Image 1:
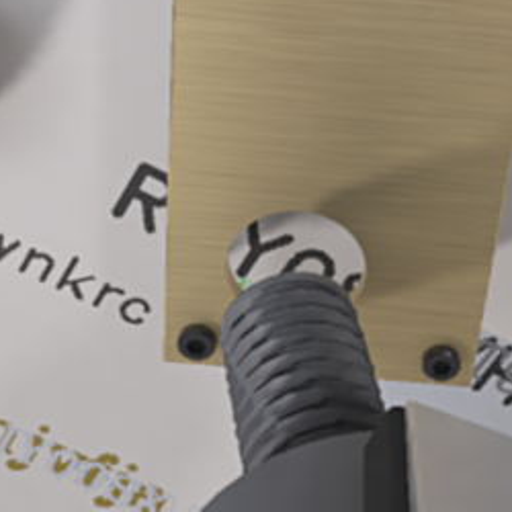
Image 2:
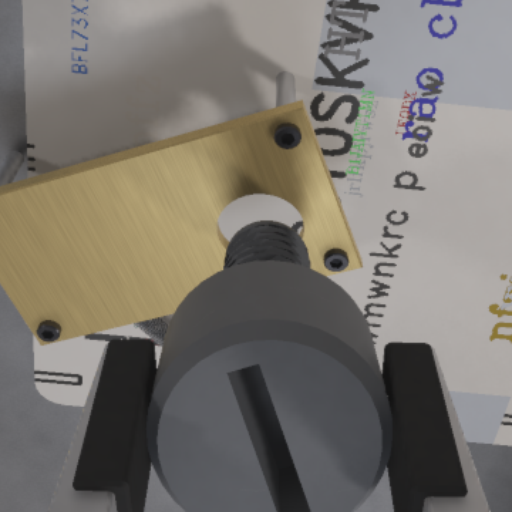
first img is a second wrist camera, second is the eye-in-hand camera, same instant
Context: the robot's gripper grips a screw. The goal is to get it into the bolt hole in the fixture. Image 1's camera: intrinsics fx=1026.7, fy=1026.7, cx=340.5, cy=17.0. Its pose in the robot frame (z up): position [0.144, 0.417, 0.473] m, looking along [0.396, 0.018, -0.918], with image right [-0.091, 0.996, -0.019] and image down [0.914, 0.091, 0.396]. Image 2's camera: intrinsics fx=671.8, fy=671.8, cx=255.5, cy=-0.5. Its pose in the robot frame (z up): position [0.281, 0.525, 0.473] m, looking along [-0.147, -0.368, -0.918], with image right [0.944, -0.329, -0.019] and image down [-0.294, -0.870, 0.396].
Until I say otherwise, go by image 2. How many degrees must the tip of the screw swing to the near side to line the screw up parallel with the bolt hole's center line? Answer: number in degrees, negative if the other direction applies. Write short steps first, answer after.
If it were straight, the screw would be seen about 44° from end-on
It's seen about 29° from end-on
Its rear end leans 44 - 29 = 15° to the near side, so its tip points to the far side
Final answer: 15
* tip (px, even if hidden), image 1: [286, 318]
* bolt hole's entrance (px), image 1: [295, 270]
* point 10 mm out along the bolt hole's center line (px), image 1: [291, 313]
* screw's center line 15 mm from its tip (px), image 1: [306, 403]
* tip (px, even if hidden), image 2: [266, 258]
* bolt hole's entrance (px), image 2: [260, 229]
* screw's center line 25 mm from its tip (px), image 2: [267, 325]
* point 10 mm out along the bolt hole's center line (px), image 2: [259, 260]
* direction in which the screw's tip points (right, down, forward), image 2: [0.01, -0.14, 0.99]
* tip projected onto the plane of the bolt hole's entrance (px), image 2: [266, 229]
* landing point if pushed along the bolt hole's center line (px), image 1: [291, 277]
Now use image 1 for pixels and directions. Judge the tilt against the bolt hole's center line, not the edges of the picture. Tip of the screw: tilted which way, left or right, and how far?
14° to the left
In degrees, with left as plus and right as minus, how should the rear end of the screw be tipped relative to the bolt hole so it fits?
+14°
